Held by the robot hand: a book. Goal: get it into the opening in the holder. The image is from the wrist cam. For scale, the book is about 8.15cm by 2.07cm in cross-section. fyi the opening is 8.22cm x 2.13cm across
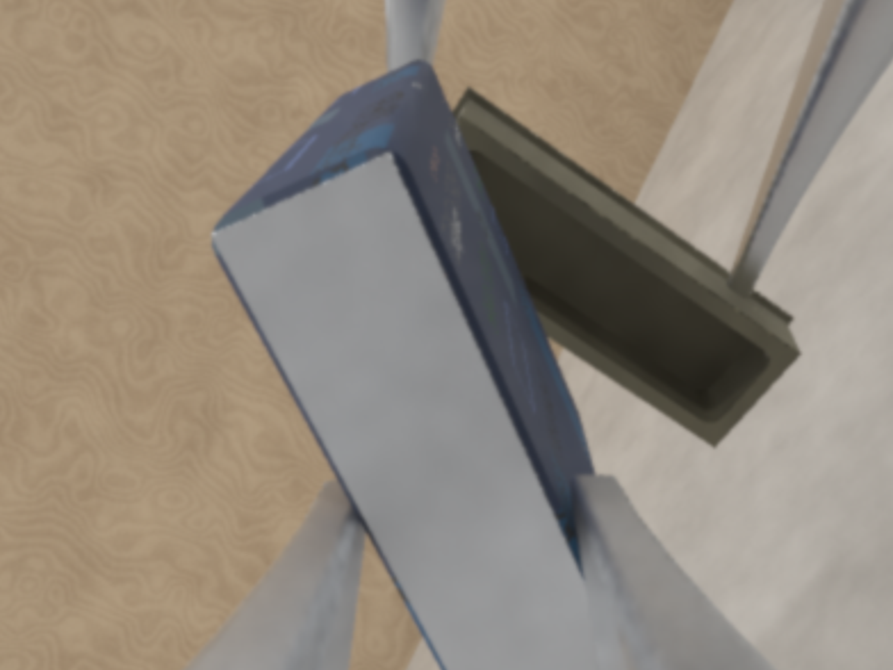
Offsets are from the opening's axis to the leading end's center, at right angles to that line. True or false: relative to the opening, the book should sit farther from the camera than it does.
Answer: True
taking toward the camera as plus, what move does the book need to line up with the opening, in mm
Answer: -8 mm
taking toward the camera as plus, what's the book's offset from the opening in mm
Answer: +8 mm
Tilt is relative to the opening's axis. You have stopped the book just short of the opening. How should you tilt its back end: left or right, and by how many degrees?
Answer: Left, 5°
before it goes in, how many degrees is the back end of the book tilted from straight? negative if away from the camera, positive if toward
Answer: +4°
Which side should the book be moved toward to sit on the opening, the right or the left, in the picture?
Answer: right
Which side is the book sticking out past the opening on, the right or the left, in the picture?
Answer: left
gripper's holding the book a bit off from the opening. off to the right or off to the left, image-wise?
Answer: to the left
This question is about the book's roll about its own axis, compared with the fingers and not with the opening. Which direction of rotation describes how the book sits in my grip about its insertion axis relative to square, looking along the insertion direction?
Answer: Counterclockwise
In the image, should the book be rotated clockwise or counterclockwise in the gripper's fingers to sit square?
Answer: clockwise
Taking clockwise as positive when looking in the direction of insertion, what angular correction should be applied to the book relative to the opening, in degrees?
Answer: -33°
